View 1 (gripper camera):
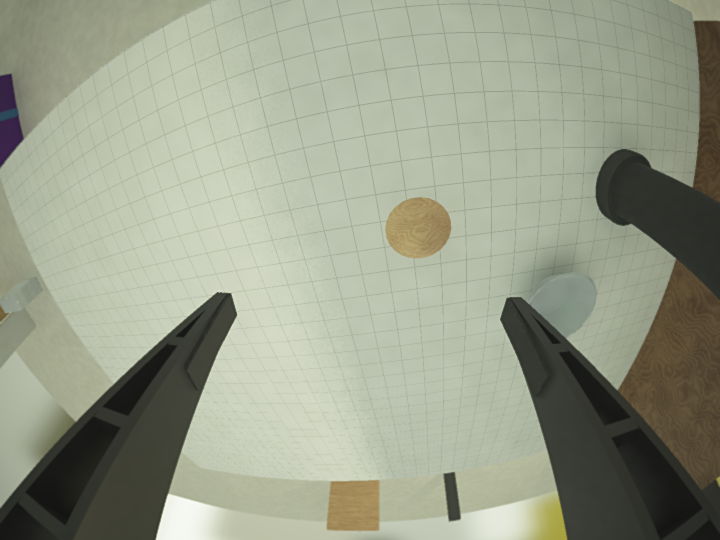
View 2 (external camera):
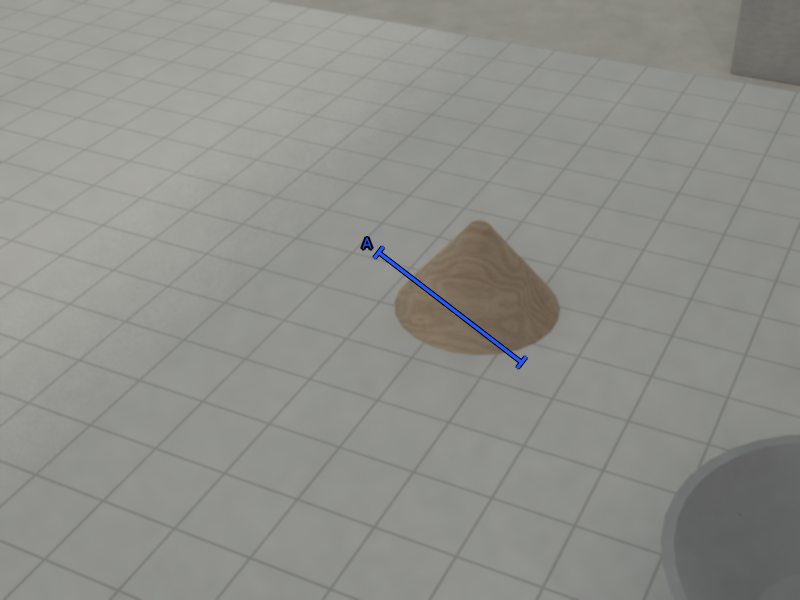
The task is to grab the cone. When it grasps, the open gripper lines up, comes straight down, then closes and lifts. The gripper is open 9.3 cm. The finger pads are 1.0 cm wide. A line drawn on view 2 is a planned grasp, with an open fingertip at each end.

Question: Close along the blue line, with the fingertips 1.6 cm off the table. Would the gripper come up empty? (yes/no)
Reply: yes
